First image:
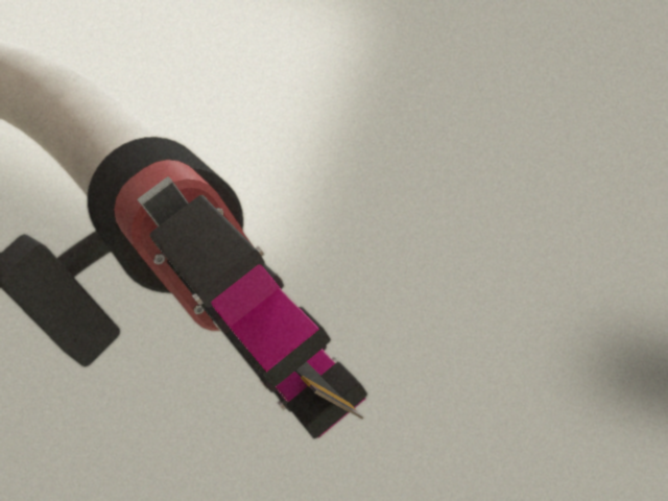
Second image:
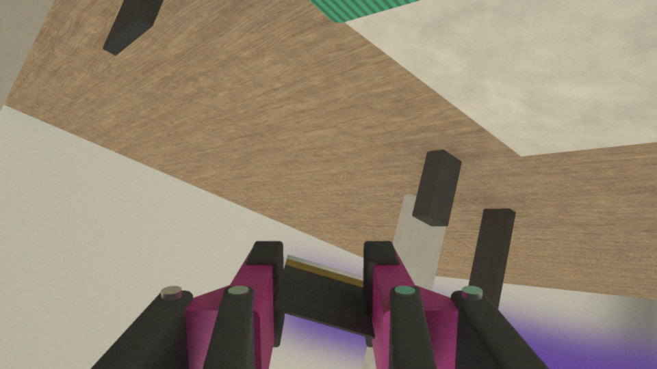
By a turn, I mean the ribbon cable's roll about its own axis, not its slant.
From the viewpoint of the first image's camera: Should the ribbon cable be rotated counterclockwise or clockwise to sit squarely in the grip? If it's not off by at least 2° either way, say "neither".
Clockwise
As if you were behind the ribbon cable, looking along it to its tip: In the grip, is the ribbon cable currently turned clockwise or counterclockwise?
Clockwise
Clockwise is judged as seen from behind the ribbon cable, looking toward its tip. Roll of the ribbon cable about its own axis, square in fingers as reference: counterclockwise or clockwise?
Clockwise
